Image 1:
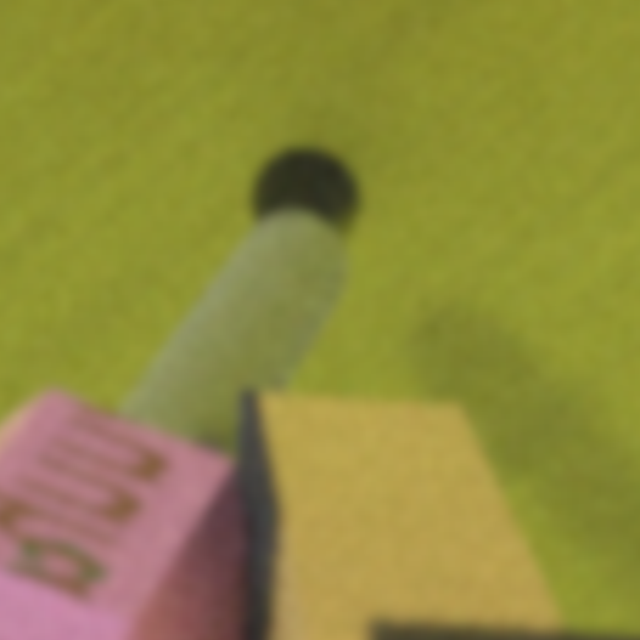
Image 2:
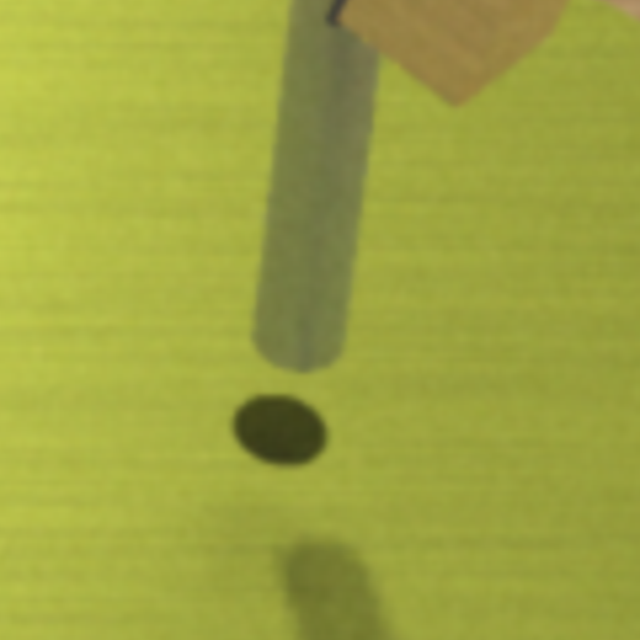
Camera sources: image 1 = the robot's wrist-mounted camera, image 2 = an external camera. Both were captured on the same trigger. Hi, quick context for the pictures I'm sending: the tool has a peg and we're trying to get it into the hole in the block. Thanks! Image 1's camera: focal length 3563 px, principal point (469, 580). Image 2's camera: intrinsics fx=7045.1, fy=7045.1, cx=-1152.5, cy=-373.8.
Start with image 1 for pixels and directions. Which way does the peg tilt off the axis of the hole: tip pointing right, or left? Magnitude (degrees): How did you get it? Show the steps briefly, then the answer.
Tip at (295, 266)
50 mm back along its center line: (99, 556)
If it were straight, that would be at (202, 583)
The difference has a component of 106.5 px left
At about 22.82 px/mm, that's 106.5 / 22.82 = 4.7 mm
Its tail end leans asin(4.7 / 50) = 5° that way, so its tip points right
=> 5 degrees right
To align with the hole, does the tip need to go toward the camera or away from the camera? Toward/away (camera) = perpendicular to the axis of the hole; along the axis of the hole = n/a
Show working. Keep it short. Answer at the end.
Image 1: tip at (295, 266), hole at (306, 200)
Image 2: tip at (298, 339), hole at (279, 430)
Let g be the gap along the axis, d the offset away from image 1's camera, and s the offset to the right in image 1
s ≈ 0.5 mm
In image 1 it looks 3.7 mm out along the axis: 0.27 g + 0.96 d = 3.7
In image 2 it looks 6.3 mm out along the axis: 0.67 g - 0.59 d - 0.45 s = 6.3
Solving: g = 10.5 mm, d = 0.9 mm
=> Toward
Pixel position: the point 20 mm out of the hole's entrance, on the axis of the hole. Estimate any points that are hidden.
(277, 296)
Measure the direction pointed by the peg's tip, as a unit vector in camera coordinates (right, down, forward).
[0.13, -0.33, 0.93]
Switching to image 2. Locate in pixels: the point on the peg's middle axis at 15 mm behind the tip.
(317, 180)
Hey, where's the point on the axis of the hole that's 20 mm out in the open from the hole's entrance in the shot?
(325, 236)
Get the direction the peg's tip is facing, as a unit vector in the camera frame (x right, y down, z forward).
[0.04, 0.78, 0.62]
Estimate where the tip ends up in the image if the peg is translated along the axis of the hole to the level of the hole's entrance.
(274, 440)
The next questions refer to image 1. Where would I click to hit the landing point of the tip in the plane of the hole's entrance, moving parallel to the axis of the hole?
(309, 217)
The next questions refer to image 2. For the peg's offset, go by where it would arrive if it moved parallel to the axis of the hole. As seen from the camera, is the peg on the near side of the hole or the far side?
near
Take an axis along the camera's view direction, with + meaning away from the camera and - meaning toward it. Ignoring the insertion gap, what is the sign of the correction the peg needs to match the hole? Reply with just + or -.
+
